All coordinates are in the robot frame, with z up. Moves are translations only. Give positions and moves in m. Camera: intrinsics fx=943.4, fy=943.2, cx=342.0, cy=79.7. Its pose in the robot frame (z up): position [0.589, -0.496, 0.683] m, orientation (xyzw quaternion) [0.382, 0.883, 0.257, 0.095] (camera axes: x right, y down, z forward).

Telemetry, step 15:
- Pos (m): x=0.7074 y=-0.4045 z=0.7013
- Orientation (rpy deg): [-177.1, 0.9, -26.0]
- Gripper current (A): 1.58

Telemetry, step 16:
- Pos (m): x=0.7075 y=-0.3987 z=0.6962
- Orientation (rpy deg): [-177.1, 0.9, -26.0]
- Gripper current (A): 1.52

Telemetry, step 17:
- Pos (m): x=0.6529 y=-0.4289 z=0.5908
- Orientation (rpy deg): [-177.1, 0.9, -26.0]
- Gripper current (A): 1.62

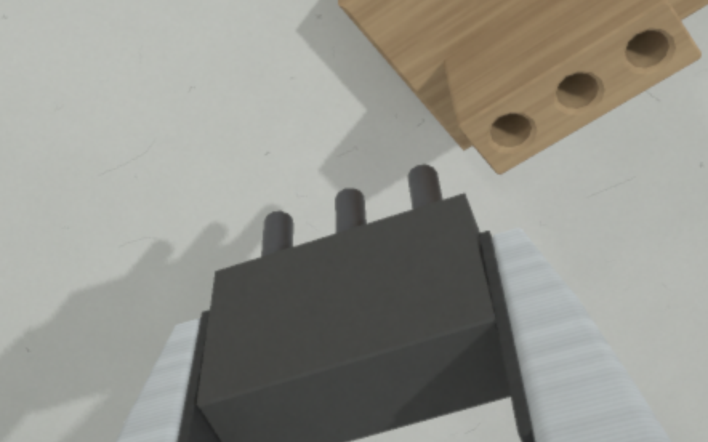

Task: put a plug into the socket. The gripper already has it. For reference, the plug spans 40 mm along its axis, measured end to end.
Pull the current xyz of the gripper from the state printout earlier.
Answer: x=0.6529 y=-0.4289 z=0.5908
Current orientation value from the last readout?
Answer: [-177.1, 0.9, -26.0]
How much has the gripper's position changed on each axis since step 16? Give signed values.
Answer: x=-0.0546 y=-0.0302 z=-0.1054
